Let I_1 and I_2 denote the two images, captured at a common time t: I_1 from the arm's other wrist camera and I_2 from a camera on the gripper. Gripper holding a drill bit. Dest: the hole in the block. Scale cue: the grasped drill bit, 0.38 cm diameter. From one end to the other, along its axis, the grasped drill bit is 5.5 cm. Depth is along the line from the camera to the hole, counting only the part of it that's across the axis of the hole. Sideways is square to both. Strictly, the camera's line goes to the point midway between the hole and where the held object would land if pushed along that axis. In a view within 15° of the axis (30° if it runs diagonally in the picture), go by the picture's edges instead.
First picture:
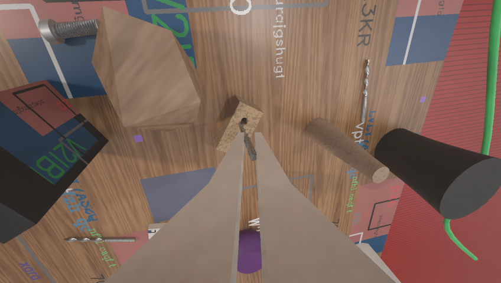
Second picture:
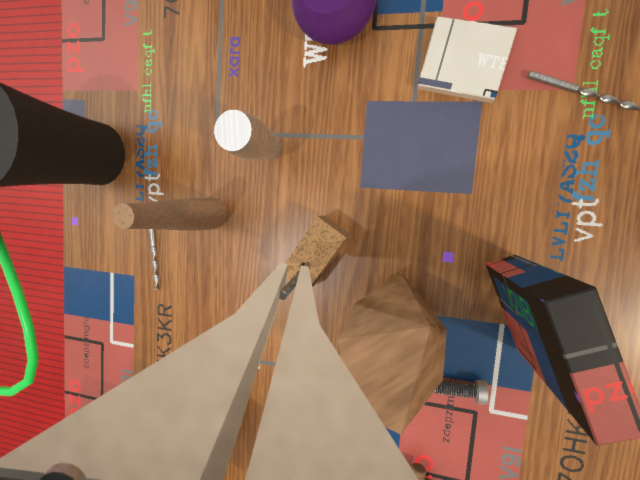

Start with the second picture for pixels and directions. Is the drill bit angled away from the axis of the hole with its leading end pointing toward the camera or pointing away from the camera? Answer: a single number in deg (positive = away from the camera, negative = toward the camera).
1

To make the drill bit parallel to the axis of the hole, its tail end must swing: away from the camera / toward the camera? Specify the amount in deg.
1° away

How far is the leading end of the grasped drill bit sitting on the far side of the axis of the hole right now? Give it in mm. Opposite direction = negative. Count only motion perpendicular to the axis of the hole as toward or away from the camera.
-3.2

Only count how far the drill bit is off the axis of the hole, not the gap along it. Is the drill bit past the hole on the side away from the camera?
No

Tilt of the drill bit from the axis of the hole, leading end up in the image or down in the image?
up

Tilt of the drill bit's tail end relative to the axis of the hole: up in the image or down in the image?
down
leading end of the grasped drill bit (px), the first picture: (240, 124)
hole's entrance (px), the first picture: (244, 121)
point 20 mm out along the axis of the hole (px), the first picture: (250, 131)
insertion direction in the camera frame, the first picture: [-0.22, -0.42, 0.88]
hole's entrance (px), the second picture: (303, 267)
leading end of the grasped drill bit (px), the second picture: (308, 264)
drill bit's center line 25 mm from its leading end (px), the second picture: (298, 276)
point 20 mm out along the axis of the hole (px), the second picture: (292, 273)
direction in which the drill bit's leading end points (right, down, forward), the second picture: [0.16, -0.16, 0.97]
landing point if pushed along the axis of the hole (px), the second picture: (308, 264)
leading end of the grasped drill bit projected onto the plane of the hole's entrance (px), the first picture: (240, 123)
